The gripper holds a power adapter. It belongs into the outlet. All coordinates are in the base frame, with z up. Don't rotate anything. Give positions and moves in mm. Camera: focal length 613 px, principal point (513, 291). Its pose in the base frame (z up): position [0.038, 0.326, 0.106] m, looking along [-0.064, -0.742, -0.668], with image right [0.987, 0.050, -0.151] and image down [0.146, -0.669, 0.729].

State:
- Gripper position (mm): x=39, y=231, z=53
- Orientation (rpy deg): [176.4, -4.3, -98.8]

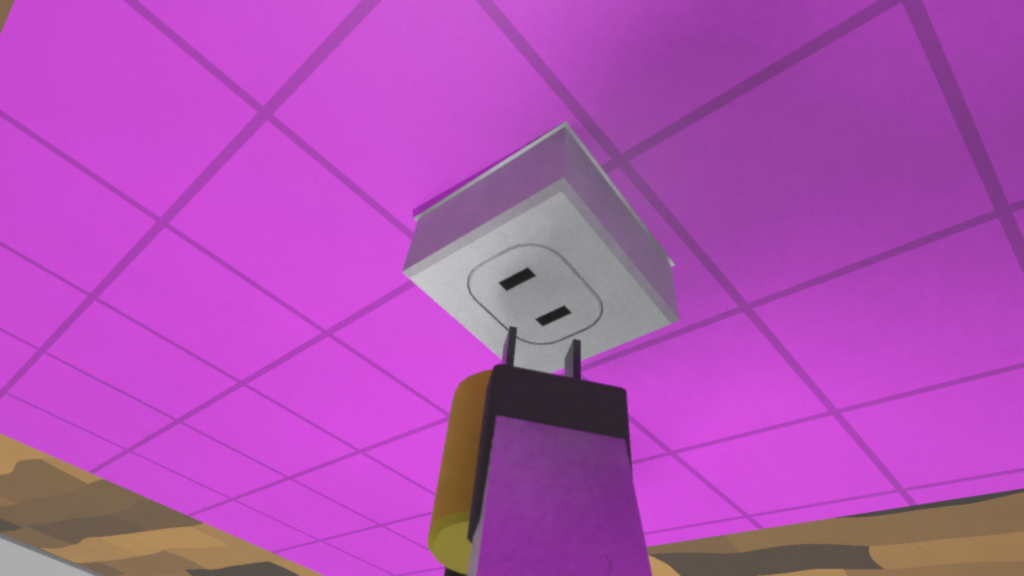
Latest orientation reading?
[176.4, -4.3, -98.8]
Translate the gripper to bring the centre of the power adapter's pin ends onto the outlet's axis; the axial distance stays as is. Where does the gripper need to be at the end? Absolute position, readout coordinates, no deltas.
x=37, y=234, z=53
